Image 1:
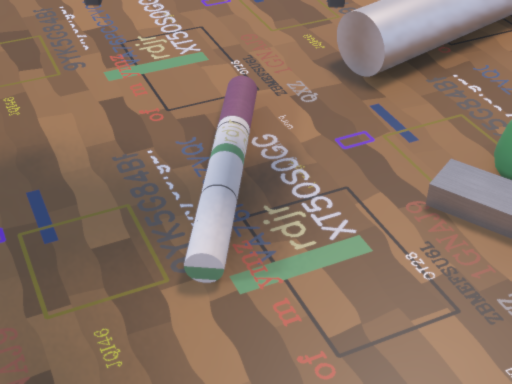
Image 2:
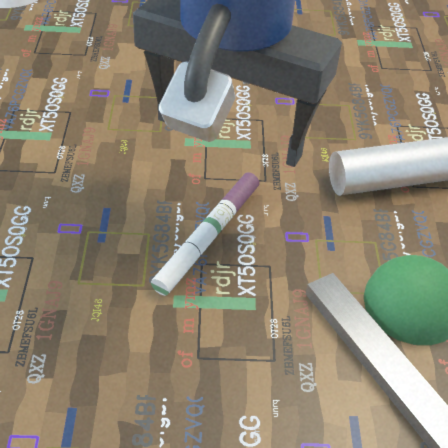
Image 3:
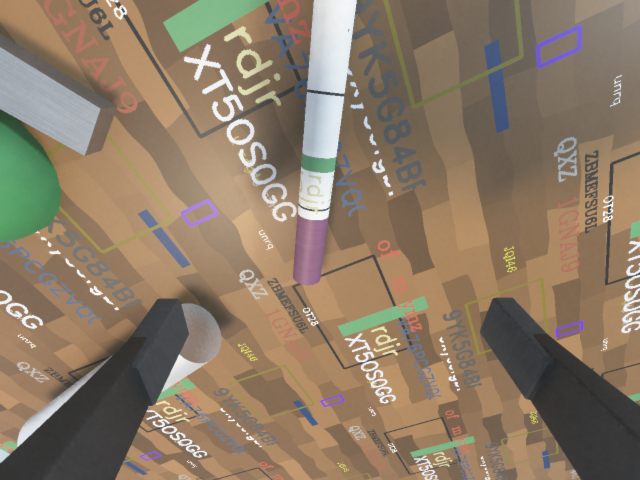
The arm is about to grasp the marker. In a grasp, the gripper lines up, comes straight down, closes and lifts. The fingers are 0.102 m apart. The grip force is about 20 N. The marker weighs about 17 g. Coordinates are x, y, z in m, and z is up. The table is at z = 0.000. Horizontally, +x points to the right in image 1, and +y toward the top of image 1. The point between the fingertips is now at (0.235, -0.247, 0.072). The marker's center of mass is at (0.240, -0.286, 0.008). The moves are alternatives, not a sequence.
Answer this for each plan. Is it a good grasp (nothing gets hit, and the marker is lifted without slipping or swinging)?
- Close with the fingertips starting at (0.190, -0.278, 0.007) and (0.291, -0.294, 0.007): Yes.
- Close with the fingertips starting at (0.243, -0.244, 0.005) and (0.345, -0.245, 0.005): No.
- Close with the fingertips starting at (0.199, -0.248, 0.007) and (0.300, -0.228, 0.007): Yes.
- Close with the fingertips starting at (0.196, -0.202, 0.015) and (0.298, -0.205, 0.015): No.
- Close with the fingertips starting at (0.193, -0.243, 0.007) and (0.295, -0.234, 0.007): Yes.
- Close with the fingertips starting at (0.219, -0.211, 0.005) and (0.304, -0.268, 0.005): Yes.
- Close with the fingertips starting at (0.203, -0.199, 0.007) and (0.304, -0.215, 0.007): No.
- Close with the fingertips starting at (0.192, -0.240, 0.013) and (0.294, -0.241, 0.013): No.
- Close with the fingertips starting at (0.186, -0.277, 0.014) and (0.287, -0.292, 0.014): No.
